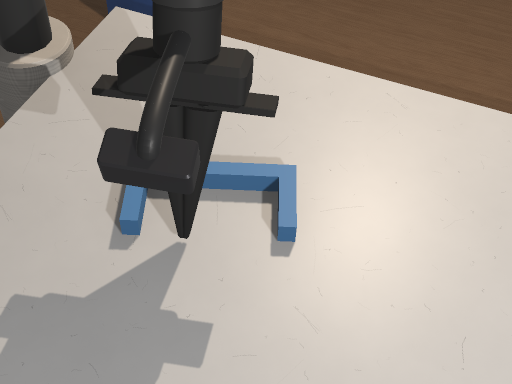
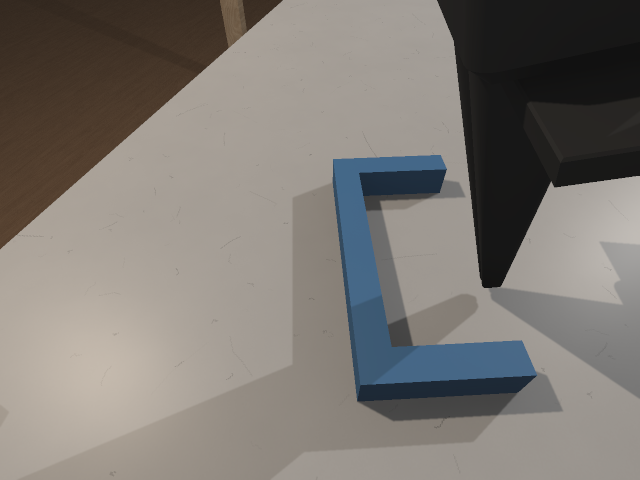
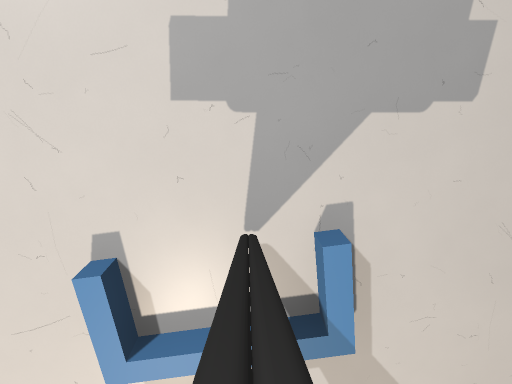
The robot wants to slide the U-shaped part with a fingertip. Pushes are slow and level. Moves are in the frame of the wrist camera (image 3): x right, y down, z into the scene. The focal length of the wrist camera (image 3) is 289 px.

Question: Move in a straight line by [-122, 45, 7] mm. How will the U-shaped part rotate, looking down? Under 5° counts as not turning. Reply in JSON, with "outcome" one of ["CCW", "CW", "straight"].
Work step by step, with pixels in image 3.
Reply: The push goes from [248, 239] to [34, 315].
In image 3, it goes mostly left.
The center of mass is at [226, 325].
The push's line passes above the center of mass.
Pushing left, above the center of mass, turns it counterclockwise.
Answer: {"outcome": "CCW"}

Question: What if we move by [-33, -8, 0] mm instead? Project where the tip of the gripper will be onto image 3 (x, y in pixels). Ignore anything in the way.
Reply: [188, 224]

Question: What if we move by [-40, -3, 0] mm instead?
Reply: [175, 233]
